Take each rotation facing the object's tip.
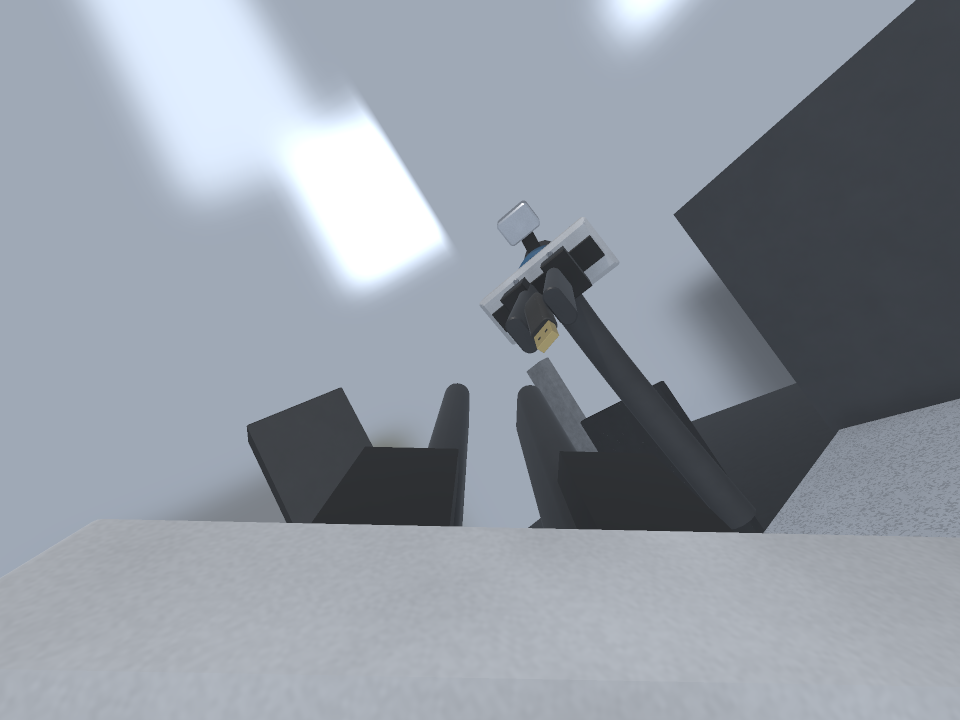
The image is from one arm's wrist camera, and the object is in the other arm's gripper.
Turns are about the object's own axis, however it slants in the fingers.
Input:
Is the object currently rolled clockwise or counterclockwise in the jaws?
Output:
counterclockwise

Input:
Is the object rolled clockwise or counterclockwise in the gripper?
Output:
counterclockwise
